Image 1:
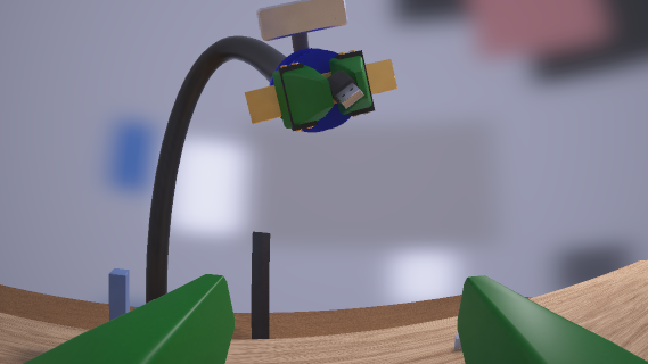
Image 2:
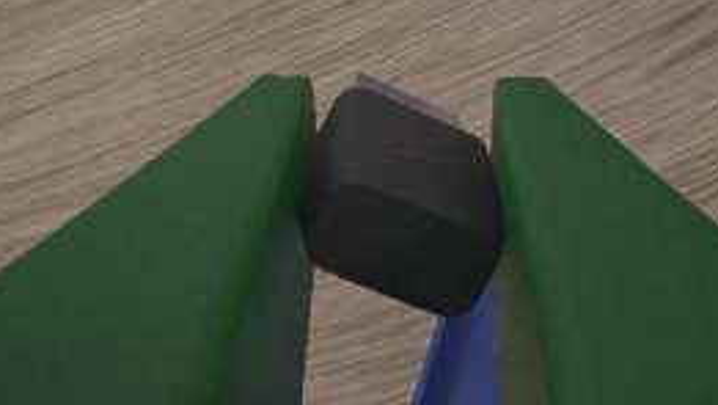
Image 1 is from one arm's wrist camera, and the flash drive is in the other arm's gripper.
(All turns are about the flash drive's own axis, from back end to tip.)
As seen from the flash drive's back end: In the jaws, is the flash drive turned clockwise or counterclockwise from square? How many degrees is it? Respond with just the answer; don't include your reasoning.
26° clockwise

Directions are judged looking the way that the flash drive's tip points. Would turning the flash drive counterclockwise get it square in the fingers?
Yes

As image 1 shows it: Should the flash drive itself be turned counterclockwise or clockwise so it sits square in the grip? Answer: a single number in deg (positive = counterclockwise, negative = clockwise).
-26
